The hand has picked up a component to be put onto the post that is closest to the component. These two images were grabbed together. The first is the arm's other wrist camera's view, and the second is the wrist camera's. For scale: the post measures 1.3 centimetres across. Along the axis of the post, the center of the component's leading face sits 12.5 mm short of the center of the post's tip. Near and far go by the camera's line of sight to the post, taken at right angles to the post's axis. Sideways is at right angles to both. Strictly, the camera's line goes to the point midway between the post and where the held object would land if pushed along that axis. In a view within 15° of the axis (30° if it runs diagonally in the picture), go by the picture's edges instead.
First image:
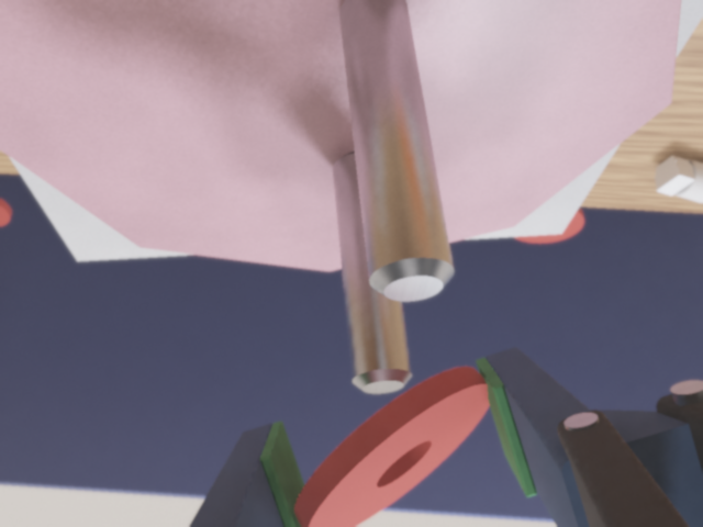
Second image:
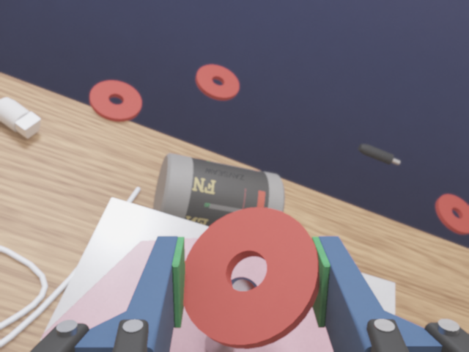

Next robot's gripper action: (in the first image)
Tilt the component's tail end 31 degrees left and 5 degrees farther from the camera, pivoting on its leading end. Then slide it straight on.

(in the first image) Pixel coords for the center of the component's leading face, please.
(389, 445)

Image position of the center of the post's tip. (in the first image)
(383, 387)

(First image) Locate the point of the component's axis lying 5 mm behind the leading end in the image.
(404, 464)

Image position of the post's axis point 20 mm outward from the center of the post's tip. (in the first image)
(394, 482)

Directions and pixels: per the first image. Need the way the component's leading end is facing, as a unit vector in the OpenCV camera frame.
[-0.58, -0.67, 0.46]

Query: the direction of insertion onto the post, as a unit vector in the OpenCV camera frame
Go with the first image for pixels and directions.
[-0.09, -0.89, 0.45]

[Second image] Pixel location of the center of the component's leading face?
(251, 276)

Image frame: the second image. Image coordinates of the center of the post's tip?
(243, 291)

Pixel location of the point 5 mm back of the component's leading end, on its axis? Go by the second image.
(246, 270)

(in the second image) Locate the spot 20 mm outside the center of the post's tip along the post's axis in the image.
(255, 266)

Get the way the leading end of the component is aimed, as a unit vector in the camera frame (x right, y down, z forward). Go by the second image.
[0.36, 0.55, 0.75]

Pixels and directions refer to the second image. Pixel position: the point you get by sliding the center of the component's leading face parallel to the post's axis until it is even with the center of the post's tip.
(243, 291)

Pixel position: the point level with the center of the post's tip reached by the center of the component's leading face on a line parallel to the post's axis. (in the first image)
(383, 387)
